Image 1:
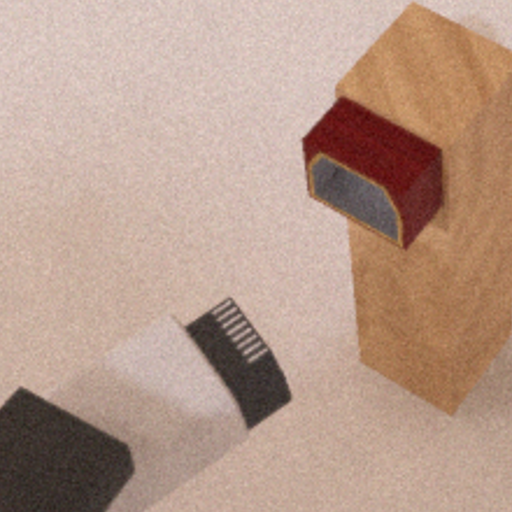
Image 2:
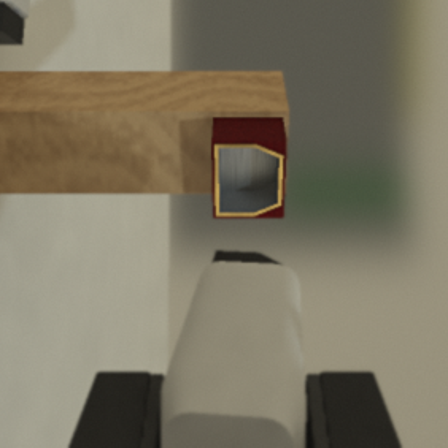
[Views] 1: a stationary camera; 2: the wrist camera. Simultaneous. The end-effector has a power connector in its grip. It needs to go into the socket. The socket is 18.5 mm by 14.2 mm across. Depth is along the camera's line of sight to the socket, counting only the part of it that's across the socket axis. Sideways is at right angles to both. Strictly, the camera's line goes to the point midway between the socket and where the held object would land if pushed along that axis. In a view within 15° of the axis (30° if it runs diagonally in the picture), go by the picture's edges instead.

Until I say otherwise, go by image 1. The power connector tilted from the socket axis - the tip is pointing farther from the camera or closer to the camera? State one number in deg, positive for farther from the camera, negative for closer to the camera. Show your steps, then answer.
If it were straight, the power connector would be seen about 70° from end-on
It's seen about 83° from end-on
Its tail end leans 83 - 70 = 13° farther from the camera, so its tip points closer to the camera
Final answer: -13
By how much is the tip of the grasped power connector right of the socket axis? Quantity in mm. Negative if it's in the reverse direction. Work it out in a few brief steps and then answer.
Tip at [257, 342], socket at [354, 195]
Gap along the axis ≈ 32.5 mm
Pushed straight in, it lands at [372, 206]
Its miss has a component of 20.6 px right
Scale that way ≈ 5.66 px/mm
Offset = 20.6 / 5.66 = 3.6 mm
Final answer: 3.6
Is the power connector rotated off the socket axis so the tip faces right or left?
Right
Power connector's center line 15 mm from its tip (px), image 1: [180, 395]
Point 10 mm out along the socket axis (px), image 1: [320, 235]
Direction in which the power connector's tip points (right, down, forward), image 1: [0.79, -0.51, 0.34]
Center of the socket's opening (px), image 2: [248, 181]
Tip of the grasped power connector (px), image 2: [251, 297]
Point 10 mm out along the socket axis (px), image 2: [249, 207]
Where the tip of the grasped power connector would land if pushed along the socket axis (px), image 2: [248, 194]
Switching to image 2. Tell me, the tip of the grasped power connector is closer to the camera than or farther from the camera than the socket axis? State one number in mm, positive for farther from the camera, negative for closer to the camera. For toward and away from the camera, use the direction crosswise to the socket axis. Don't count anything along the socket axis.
3.9
